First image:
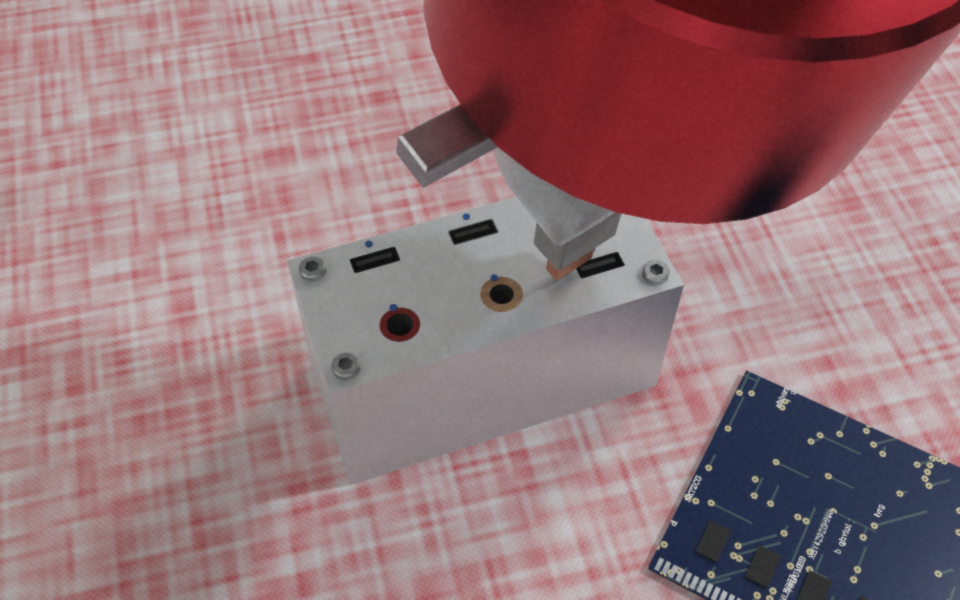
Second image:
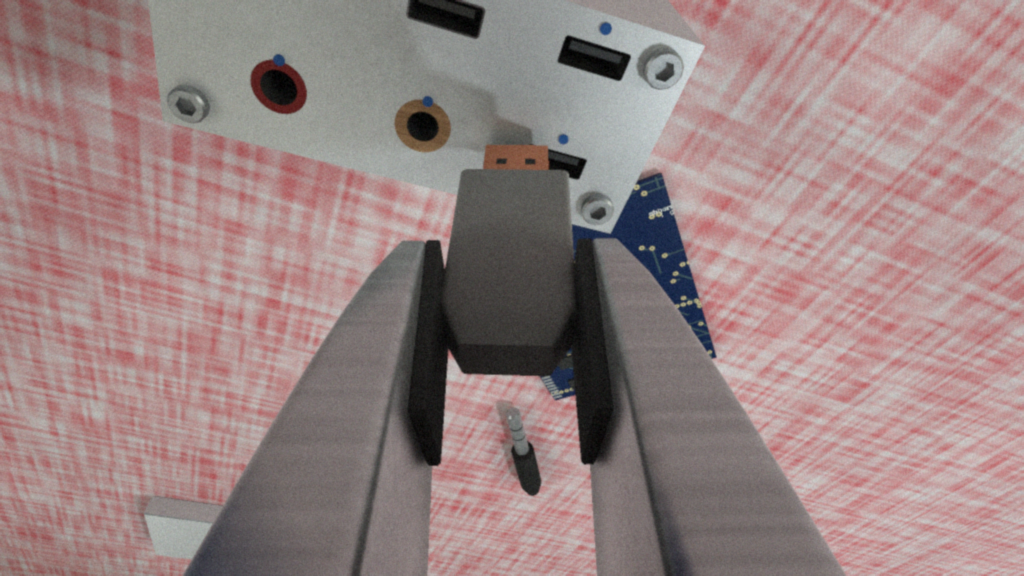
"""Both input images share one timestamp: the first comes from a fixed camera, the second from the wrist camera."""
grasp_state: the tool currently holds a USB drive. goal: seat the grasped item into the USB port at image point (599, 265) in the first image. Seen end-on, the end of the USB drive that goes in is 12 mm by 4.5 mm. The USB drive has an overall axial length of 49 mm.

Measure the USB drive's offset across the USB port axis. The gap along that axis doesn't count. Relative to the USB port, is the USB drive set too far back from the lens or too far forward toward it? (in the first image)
Too far forward toward the lens, 3.2 mm.
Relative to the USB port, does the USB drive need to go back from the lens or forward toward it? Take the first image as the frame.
Back from the lens, 3.2 mm.
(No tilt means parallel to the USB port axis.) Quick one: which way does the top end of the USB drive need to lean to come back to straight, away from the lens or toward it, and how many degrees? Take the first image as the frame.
Away from the lens, 6°
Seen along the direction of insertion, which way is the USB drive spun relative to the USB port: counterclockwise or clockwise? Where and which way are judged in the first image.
It's spun counterclockwise.
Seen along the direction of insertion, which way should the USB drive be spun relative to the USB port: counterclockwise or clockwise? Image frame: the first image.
It should be spun clockwise.
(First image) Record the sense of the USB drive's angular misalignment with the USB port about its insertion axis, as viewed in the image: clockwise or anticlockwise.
anticlockwise
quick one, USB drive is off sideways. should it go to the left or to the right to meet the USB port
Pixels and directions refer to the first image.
to the right
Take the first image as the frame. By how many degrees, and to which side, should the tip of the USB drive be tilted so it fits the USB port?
3° to the right
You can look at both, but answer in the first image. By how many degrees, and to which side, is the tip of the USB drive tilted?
3° to the left
